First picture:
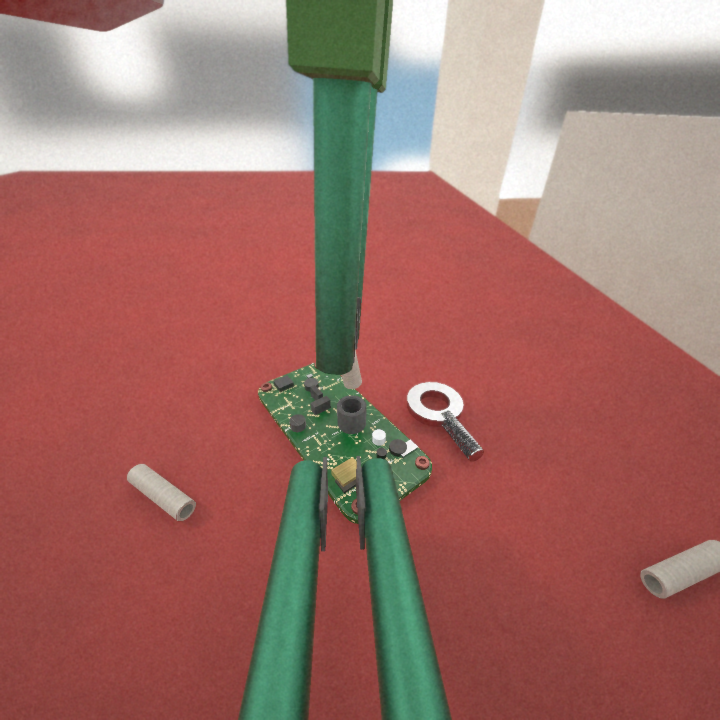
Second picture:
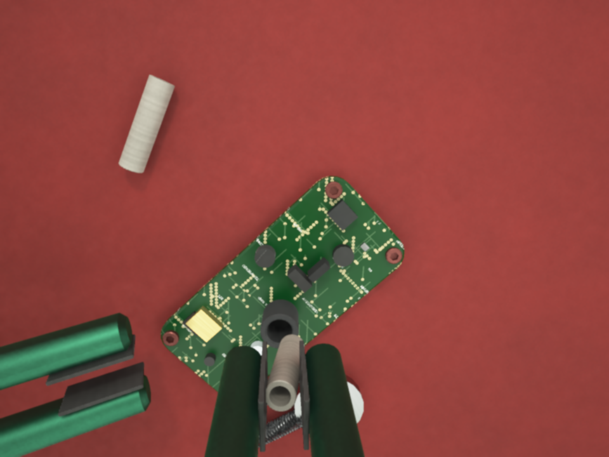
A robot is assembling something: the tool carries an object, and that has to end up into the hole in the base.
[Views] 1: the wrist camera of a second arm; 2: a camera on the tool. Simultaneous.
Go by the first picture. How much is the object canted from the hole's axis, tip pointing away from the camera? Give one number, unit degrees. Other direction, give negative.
4
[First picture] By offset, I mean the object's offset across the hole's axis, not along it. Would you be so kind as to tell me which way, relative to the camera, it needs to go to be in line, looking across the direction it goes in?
Toward the camera
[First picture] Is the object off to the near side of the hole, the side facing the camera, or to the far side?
far
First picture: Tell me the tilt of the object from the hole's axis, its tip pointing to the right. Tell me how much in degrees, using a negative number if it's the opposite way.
9
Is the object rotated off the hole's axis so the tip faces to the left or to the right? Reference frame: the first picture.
right
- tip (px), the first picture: x=352, y=382
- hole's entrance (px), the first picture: x=351, y=404
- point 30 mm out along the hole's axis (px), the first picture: x=351, y=351
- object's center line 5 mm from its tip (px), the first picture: x=351, y=374
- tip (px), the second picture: x=292, y=346
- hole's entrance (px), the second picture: x=279, y=332
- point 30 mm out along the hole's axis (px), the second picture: x=275, y=386
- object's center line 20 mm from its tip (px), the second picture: x=285, y=375
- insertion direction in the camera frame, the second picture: [-0.03, -0.26, 0.97]
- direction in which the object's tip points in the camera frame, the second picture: [0.07, -0.11, 0.99]
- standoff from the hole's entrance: 9.5 mm
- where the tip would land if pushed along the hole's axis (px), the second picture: x=292, y=331
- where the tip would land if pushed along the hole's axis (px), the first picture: x=353, y=398
